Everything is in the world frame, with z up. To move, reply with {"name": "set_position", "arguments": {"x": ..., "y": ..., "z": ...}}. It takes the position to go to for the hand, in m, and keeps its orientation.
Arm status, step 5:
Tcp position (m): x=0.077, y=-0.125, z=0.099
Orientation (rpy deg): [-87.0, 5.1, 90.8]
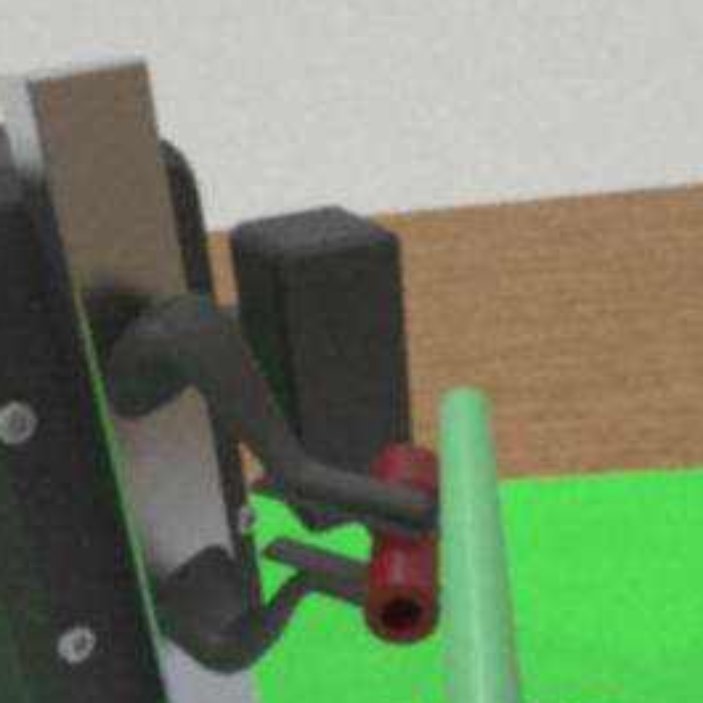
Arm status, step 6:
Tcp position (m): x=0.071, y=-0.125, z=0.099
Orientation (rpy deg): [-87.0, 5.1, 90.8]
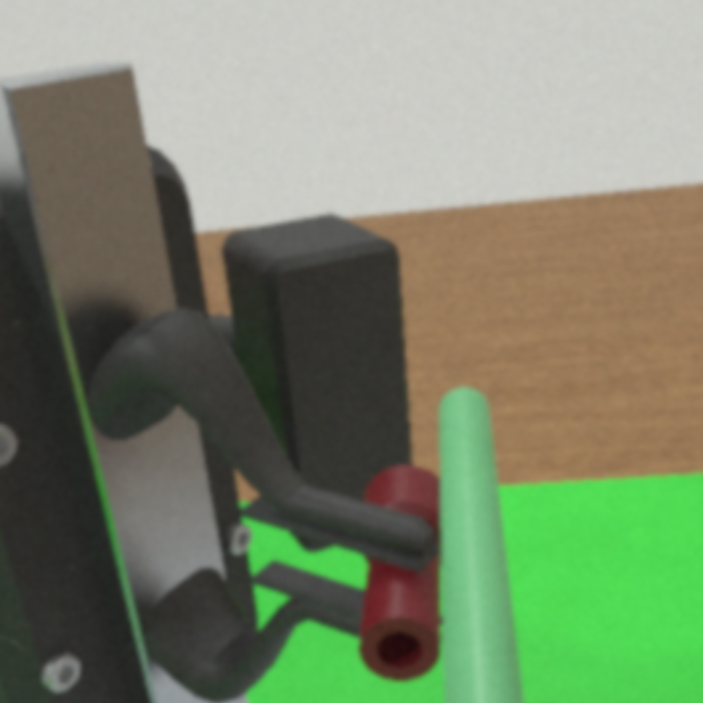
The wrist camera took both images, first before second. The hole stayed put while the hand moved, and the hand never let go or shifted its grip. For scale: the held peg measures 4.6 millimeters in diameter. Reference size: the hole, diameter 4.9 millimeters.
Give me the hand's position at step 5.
x=0.077, y=-0.125, z=0.099
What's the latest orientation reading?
[-87.0, 5.1, 90.8]
